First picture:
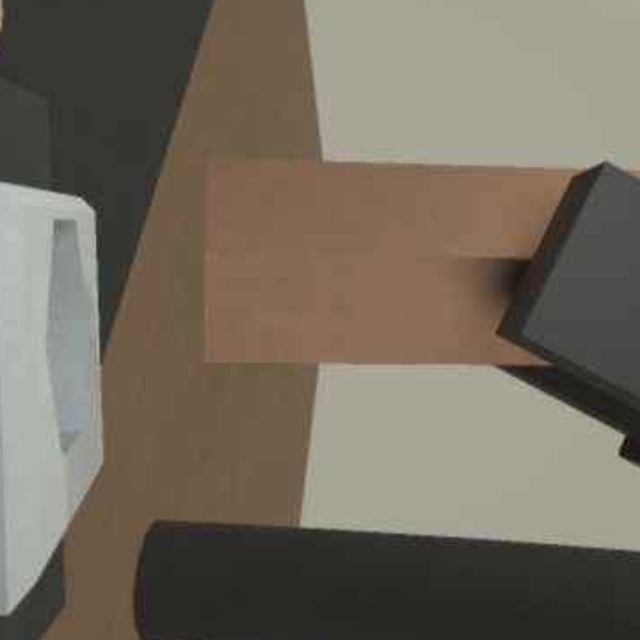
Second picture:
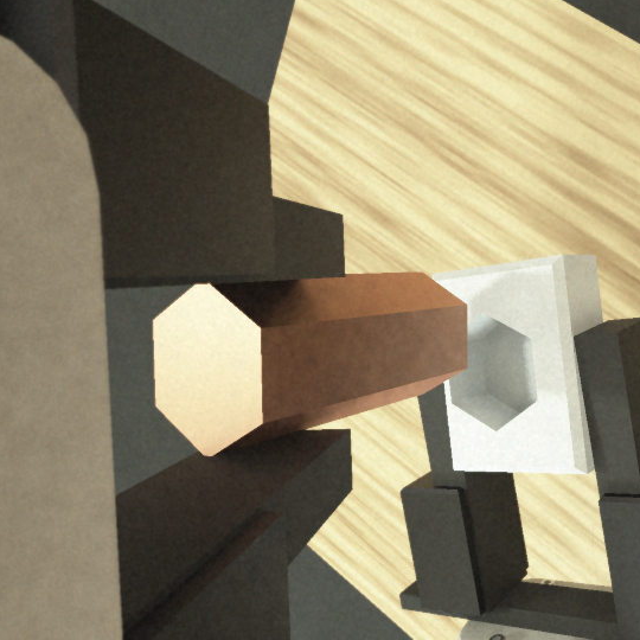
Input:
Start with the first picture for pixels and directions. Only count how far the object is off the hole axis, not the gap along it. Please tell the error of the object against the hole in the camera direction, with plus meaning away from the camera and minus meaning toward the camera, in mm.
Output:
+12 mm

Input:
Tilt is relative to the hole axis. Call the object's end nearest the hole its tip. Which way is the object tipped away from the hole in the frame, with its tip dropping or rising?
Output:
rising

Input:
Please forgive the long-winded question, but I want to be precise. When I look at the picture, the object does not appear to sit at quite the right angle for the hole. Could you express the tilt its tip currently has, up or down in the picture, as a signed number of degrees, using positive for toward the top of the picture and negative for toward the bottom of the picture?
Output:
+2.7°

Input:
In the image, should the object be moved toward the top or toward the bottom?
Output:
Bottom
